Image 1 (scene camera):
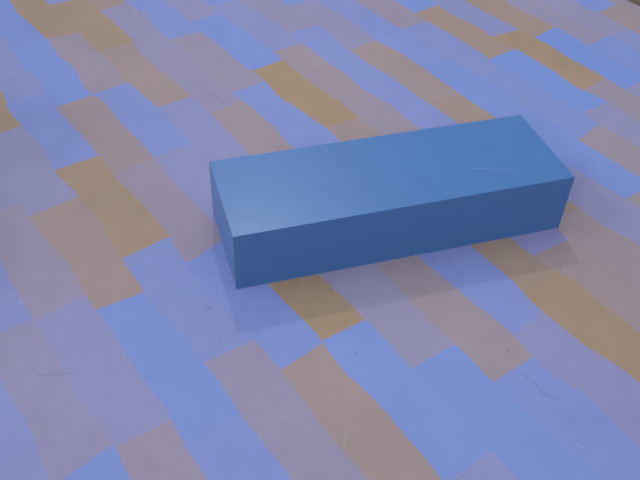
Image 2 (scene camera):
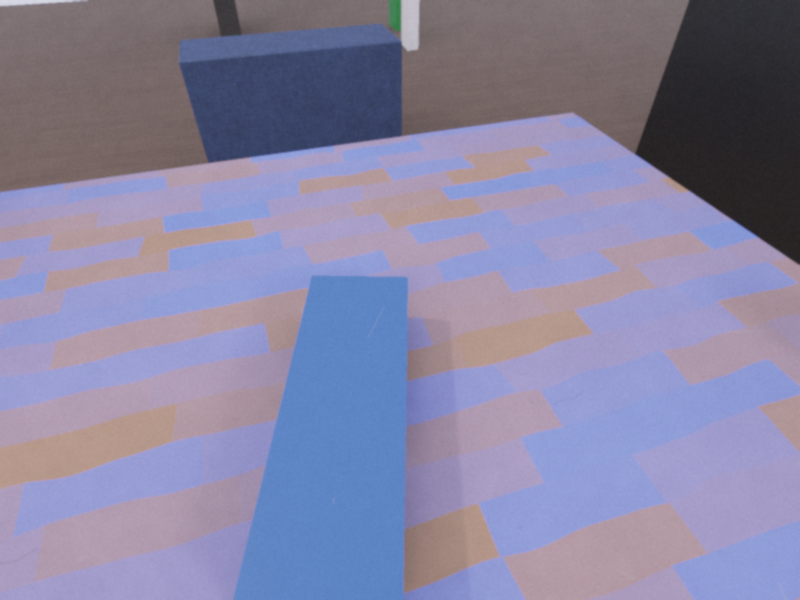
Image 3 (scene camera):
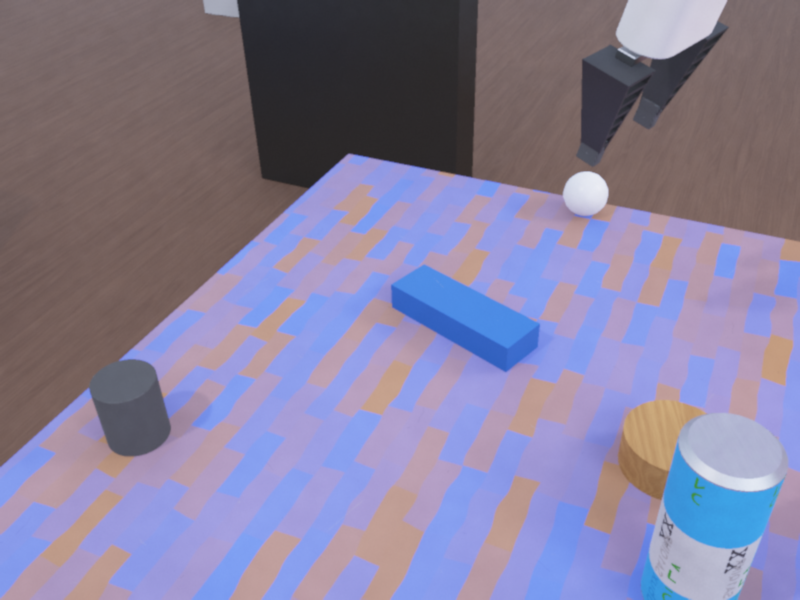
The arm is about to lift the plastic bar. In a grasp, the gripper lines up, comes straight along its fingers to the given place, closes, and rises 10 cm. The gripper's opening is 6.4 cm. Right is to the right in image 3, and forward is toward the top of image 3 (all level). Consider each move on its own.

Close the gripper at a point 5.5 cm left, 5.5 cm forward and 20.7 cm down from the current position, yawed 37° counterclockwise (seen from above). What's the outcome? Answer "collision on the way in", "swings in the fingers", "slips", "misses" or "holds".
collision on the way in

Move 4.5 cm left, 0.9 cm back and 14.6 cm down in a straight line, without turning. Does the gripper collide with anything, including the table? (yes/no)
no

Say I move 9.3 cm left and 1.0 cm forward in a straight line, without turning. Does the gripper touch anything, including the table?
No.

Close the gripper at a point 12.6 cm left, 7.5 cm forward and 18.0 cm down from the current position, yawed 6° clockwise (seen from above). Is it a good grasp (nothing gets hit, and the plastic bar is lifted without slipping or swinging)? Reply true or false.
true

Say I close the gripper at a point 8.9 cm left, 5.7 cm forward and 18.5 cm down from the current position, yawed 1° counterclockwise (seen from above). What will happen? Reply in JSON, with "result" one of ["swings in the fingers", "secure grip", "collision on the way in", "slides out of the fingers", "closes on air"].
{"result": "collision on the way in"}

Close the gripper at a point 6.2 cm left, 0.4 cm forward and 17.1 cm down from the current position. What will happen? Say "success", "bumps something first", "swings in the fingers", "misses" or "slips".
success

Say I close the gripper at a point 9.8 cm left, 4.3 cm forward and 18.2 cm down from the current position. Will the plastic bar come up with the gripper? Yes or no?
Yes

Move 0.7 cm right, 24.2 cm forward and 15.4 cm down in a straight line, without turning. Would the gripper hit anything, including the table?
No.

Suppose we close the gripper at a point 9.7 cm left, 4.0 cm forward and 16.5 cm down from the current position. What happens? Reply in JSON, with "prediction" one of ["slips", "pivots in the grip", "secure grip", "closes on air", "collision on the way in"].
{"prediction": "closes on air"}

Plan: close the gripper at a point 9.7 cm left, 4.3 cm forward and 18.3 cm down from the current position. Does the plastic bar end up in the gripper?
Yes.

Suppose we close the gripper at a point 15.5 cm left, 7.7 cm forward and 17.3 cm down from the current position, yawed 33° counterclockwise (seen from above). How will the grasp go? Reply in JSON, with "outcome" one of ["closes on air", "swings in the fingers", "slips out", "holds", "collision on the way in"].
{"outcome": "slips out"}

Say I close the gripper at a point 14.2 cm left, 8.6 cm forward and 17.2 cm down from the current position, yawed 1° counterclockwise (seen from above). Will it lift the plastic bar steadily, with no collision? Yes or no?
Yes

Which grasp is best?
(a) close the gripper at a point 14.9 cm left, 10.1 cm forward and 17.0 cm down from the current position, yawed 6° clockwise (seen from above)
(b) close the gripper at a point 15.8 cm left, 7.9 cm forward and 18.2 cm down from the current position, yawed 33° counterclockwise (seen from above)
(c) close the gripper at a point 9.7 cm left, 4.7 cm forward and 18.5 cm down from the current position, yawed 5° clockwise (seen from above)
(c)
